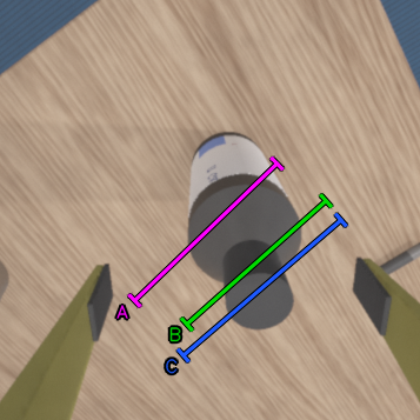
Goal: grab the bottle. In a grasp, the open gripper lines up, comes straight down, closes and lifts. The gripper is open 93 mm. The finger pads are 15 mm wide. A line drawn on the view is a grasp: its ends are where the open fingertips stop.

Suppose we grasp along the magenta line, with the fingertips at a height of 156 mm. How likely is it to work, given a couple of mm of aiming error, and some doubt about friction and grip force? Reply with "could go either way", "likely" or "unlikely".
unlikely
